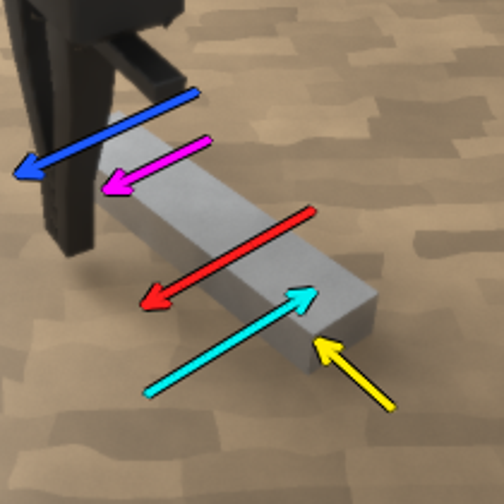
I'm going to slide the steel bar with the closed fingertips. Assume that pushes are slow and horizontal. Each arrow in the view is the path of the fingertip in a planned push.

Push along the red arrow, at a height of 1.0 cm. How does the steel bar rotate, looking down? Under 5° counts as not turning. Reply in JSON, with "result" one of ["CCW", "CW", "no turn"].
{"result": "CW"}
